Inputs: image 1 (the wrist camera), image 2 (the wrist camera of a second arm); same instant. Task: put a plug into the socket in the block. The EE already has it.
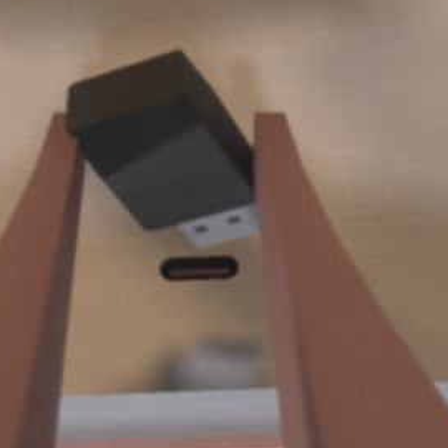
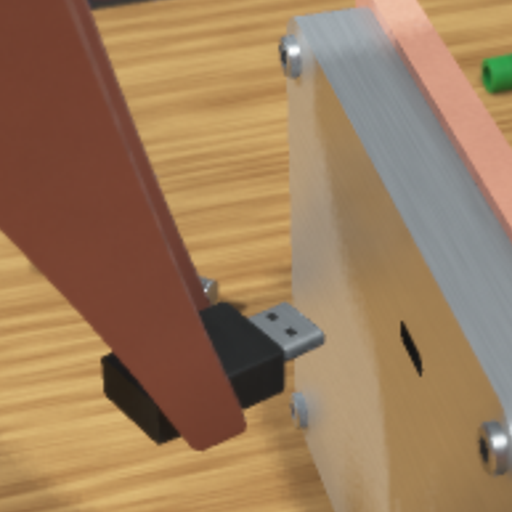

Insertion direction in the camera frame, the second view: [0.97, -0.18, 0.14]
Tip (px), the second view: (304, 322)
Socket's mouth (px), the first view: (199, 268)
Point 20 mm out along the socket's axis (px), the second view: (244, 377)

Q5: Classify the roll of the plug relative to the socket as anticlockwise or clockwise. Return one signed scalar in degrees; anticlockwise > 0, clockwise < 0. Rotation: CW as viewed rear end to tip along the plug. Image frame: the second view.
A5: -0.7
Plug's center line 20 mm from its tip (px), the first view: (144, 117)
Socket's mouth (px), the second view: (411, 348)

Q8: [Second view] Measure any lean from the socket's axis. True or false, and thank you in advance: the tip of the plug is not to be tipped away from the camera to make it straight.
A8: True

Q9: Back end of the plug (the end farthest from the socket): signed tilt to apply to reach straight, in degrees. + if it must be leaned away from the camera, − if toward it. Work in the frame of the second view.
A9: 18.2°
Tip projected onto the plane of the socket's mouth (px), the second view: (403, 305)
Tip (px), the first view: (229, 231)

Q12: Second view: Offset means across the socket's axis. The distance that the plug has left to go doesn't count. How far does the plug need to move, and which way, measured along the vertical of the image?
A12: 5.0 mm toward the bottom

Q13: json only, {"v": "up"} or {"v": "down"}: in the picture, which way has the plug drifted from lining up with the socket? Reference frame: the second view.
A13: {"v": "up"}
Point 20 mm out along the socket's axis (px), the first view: (192, 154)

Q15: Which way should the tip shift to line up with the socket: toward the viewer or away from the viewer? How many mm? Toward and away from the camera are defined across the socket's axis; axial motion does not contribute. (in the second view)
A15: Toward, 0.5 mm
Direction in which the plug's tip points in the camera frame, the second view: [0.82, -0.41, 0.41]
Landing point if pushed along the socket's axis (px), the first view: (231, 295)
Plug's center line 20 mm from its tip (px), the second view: (161, 387)
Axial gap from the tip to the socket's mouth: 11.9 mm

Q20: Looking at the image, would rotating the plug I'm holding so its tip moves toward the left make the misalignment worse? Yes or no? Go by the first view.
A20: No
